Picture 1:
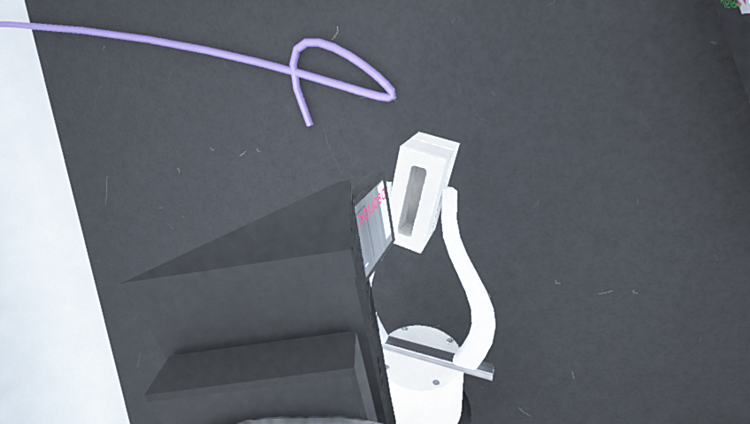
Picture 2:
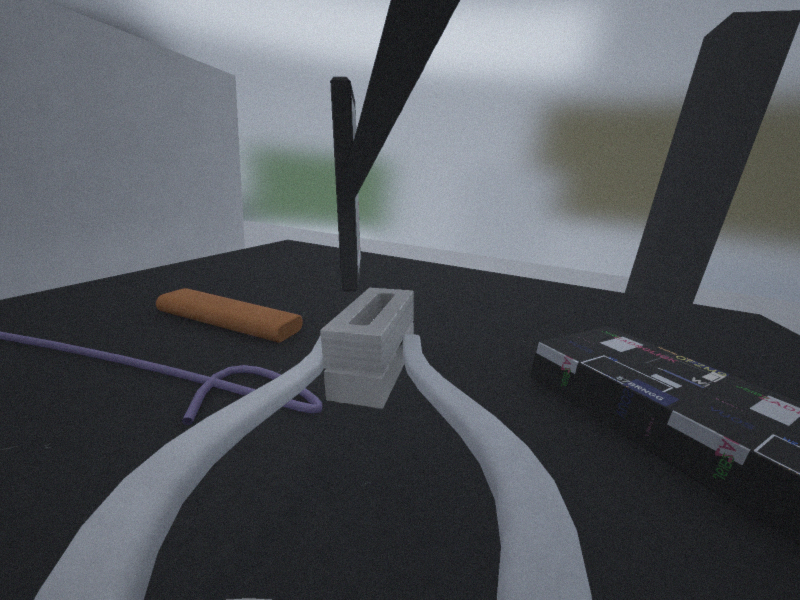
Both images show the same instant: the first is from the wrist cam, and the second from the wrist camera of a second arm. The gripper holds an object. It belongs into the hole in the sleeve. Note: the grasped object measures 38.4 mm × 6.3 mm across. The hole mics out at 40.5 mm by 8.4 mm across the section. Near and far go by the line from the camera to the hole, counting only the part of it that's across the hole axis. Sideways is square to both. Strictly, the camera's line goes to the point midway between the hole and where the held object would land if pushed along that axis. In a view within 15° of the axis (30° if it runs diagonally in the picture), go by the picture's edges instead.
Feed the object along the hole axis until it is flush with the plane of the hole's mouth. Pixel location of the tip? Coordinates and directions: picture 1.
(394, 196)
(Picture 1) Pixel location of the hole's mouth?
(410, 203)
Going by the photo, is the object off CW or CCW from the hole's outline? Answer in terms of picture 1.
It's off 18° CCW.
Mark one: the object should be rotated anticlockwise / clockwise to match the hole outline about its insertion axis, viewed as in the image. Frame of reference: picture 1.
clockwise
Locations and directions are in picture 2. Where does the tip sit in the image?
(352, 277)
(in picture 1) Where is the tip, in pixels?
(385, 206)
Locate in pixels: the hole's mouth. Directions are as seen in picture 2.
(373, 306)
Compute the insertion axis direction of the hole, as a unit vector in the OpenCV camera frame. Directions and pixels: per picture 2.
[0.01, 0.95, 0.32]
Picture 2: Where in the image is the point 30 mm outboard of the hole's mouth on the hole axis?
(371, 236)
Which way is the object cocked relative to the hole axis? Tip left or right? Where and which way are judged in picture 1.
left
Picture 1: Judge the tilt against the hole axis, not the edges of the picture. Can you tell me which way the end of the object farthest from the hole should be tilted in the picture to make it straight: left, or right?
Left
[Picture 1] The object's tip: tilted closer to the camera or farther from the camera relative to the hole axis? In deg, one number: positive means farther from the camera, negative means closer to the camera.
-1
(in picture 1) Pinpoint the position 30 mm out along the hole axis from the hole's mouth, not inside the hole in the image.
(388, 230)
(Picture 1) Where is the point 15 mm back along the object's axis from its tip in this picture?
(373, 220)
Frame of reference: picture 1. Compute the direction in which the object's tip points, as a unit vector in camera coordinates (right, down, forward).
[0.39, -0.45, 0.80]
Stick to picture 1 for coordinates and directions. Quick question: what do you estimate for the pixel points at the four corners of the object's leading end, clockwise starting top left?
(375, 171), (383, 171), (394, 238), (386, 237)
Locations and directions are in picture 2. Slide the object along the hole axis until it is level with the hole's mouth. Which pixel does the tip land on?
(353, 304)
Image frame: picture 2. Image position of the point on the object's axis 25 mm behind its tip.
(349, 217)
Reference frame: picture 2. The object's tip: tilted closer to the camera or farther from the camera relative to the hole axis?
farther
